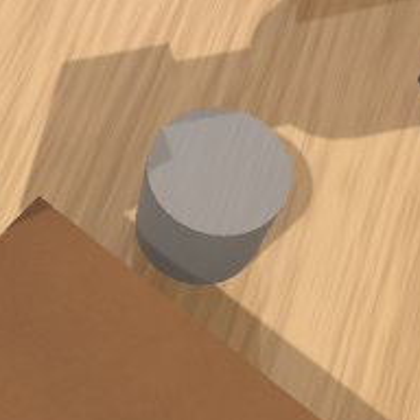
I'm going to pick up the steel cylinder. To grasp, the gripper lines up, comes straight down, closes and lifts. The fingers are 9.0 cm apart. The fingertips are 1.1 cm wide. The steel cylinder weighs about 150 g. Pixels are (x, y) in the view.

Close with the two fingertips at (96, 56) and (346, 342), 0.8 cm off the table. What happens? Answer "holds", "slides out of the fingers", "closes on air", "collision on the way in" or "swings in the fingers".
holds
